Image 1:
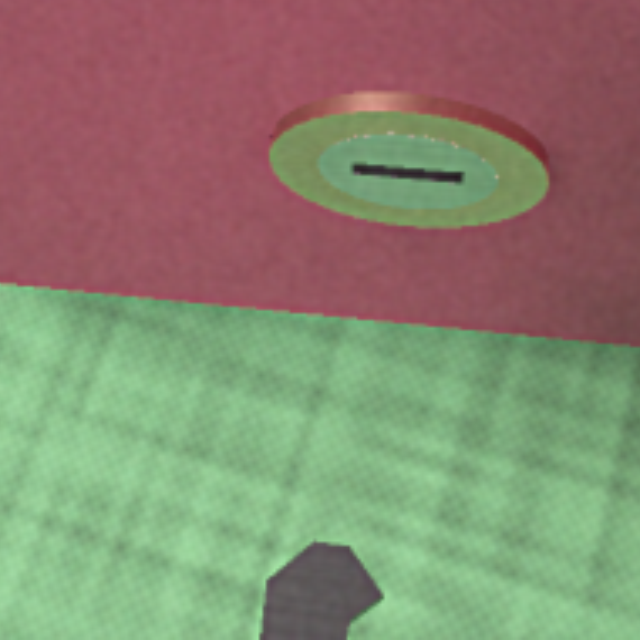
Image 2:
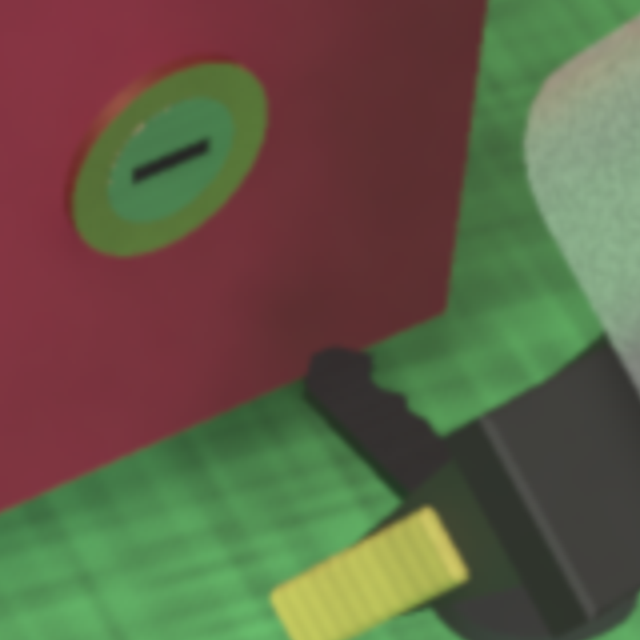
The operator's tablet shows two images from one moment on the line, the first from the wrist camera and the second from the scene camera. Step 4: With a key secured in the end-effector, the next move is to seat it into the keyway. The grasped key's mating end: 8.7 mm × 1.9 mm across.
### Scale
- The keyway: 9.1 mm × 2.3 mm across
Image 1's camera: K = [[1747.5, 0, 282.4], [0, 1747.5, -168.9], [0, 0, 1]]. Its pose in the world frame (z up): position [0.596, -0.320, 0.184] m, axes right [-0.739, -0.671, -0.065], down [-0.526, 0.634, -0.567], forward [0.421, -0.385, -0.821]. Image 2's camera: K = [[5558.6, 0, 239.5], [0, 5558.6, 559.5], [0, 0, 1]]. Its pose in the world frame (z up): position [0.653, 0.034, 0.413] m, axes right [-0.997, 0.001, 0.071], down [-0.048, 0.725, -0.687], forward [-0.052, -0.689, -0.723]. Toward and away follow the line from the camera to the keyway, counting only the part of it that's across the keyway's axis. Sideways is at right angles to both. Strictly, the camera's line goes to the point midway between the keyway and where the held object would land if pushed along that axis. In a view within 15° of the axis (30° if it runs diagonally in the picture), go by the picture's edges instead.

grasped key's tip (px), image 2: (321, 356)
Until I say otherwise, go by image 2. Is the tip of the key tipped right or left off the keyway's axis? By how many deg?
0°
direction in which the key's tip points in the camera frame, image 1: [0.12, -0.82, 0.56]
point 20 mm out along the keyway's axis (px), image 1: (385, 420)
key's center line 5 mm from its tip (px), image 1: (324, 620)
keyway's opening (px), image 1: (407, 172)
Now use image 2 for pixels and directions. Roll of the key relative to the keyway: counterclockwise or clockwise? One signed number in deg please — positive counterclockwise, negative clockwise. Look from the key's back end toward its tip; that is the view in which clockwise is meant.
-4
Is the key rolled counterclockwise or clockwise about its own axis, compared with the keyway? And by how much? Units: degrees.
clockwise, 4°
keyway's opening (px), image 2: (170, 160)
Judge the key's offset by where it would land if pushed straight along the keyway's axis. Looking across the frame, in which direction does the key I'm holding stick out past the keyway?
To the left.
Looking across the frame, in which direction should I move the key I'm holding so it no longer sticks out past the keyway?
To the right.
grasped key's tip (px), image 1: (331, 546)
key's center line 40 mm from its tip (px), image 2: (581, 624)
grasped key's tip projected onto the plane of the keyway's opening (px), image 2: (144, 174)
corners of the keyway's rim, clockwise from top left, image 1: (351, 162), (464, 172), (463, 183), (352, 173)
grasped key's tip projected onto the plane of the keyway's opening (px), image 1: (369, 171)
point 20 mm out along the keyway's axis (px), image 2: (291, 283)
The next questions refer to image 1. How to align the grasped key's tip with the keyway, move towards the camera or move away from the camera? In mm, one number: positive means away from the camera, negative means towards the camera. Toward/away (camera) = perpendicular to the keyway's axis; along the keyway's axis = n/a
-0.5
